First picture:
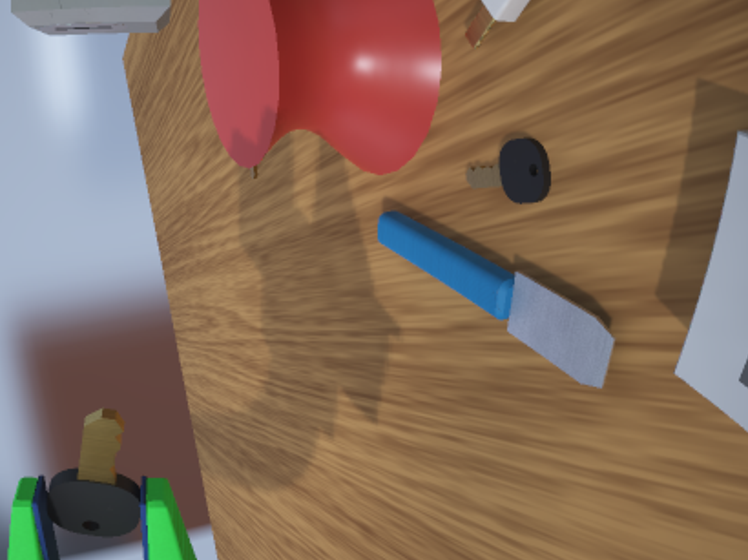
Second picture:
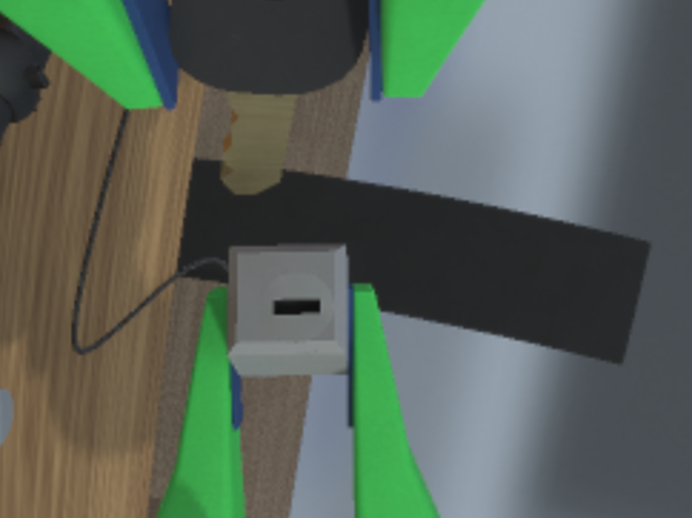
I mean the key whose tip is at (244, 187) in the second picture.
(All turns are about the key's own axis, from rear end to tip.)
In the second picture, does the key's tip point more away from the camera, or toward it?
Away
